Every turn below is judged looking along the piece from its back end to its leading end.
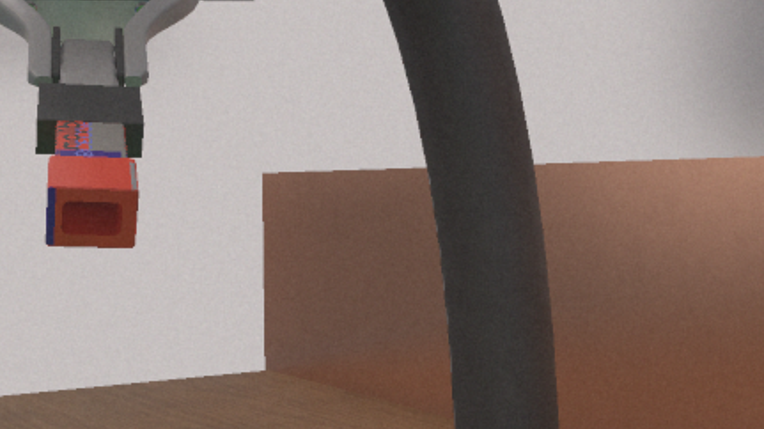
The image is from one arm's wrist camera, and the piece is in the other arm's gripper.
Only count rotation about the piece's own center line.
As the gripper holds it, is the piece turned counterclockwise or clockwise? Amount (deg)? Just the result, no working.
Counterclockwise, 3.1 deg
